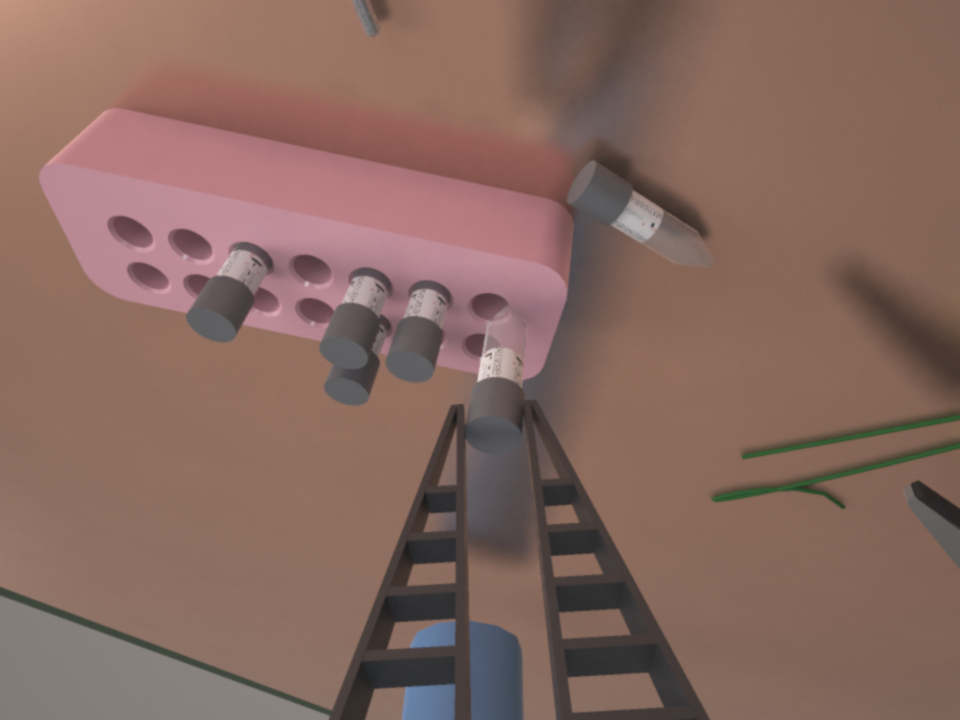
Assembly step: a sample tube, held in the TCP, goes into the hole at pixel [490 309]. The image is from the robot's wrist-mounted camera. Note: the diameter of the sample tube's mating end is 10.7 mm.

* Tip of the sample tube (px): (509, 308)
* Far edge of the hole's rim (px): (488, 322)
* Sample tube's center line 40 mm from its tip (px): (495, 414)
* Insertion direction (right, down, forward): [0.15, -0.75, 0.64]
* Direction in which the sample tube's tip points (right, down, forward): [0.11, -0.66, 0.74]
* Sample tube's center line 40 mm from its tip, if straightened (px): (487, 428)
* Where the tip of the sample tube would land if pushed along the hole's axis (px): (510, 302)
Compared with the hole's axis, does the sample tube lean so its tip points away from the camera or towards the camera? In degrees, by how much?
Away, 8.3°
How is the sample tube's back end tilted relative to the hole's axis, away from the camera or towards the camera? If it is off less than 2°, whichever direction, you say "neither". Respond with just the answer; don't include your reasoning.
Towards
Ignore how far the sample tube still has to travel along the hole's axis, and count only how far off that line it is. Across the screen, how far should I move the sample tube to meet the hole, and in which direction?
5.2 mm to the left
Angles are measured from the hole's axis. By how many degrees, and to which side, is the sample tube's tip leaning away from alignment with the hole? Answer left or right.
1.6 degrees, left
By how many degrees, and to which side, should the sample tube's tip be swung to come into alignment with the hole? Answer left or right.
1.6 degrees, right
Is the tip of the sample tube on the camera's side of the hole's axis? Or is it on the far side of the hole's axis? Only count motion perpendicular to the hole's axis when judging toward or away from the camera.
Camera's side
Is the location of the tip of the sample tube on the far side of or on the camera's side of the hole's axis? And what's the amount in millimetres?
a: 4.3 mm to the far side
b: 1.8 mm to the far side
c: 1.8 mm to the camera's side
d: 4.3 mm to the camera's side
d
